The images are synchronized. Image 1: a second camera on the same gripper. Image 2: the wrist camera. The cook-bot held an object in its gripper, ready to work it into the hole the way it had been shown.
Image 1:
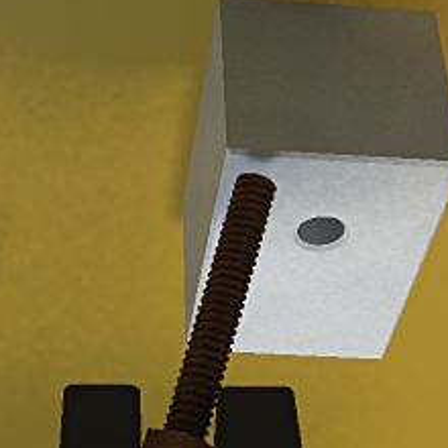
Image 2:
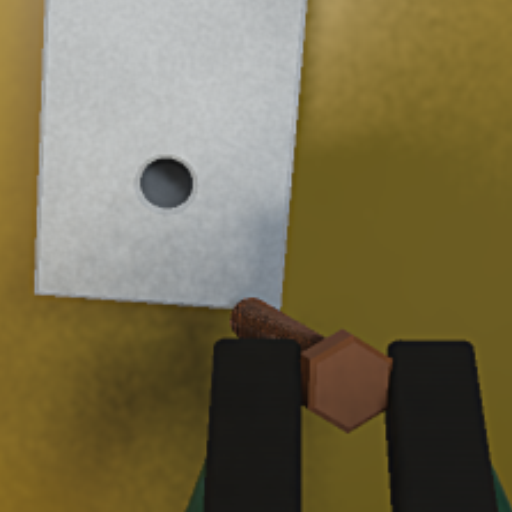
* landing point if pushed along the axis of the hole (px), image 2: (251, 305)
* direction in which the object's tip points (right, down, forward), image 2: [-0.29, -0.07, 0.95]
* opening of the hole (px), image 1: (321, 234)
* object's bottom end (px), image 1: (256, 182)
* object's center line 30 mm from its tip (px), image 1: (200, 379)
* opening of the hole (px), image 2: (166, 184)
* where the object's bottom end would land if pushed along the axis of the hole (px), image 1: (255, 157)
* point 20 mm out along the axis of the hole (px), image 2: (153, 233)
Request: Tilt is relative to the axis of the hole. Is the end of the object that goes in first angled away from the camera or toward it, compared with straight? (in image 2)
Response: away
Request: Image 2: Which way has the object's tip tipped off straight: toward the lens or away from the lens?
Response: Away from the lens, by 15°.
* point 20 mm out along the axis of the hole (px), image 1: (333, 344)
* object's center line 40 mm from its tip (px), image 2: (342, 378)
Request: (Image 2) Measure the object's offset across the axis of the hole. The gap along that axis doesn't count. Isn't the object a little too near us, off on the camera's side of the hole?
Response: No
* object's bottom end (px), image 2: (250, 318)
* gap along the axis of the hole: 5 mm
